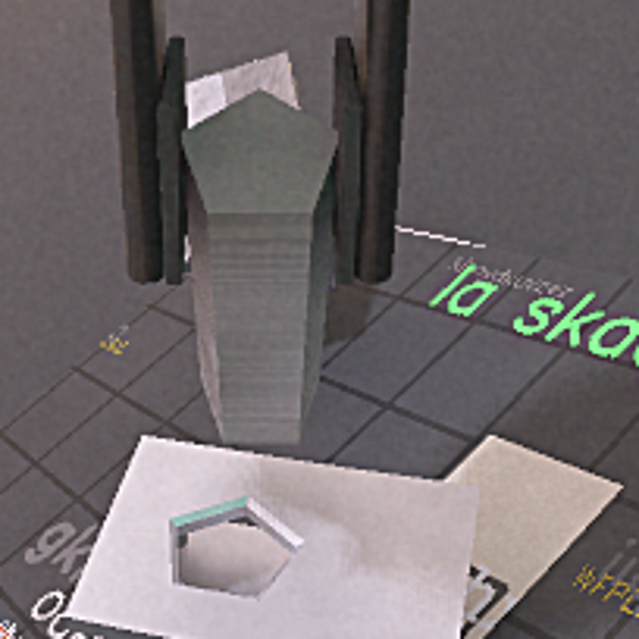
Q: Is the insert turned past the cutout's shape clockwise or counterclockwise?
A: counterclockwise
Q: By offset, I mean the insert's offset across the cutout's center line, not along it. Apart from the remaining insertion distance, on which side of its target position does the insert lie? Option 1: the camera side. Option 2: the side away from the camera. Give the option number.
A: 2
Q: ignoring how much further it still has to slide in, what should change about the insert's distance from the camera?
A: make it closer
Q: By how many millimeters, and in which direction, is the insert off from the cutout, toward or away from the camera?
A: 15.4 mm away from the camera
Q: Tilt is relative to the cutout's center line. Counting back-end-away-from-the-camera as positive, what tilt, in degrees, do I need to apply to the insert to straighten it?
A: 23 degrees
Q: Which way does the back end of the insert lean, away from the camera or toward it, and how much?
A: Toward the camera, 23 degrees.
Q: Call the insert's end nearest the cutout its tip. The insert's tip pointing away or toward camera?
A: away
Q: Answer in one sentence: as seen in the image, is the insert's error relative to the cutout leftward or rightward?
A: Its error is rightward.
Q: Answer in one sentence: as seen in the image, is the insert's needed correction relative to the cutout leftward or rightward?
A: Its needed correction is leftward.
